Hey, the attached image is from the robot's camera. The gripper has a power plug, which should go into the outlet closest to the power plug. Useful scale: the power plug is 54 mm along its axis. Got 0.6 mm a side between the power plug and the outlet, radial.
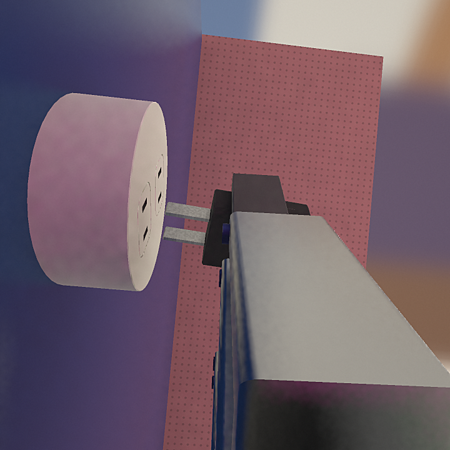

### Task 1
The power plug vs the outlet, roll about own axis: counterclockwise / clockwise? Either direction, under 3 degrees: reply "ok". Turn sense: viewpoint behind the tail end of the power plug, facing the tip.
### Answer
Counterclockwise
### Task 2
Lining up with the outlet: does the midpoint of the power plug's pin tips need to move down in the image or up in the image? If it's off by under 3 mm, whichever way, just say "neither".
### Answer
neither
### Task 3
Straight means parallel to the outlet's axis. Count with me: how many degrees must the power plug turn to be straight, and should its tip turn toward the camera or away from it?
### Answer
3 degrees, away from the camera.
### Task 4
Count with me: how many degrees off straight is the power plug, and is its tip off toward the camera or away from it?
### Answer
3 degrees, toward the camera.
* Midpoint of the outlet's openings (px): (145,219)
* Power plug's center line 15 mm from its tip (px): (203,227)
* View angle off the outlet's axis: 79 degrees
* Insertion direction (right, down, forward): [-0.99, -0.09, -0.05]
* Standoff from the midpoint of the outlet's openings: 7.6 mm
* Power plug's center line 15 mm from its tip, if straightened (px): (203,224)
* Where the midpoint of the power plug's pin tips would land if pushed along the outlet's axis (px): (145,219)
